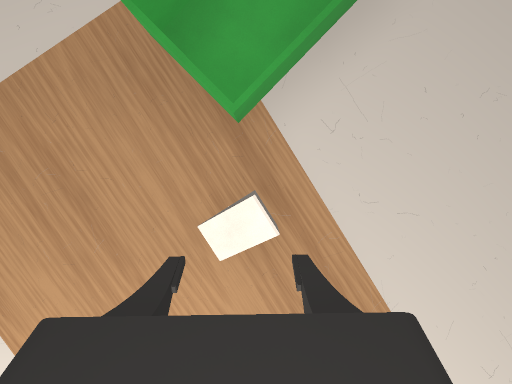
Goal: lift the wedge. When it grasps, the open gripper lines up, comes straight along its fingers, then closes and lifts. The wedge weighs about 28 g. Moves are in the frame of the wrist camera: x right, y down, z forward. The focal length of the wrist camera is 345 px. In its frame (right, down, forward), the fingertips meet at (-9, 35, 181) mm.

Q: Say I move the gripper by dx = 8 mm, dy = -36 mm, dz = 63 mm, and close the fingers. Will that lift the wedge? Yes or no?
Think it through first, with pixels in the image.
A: Open fingertips: (214, 191) and (293, 190)
Their height above the table: 21 mm
Way in: clear.
The fingers overlap it by 13 mm from their tips.
They meet a corner or a slope.
That's too steep for friction to hold.
Answer: No
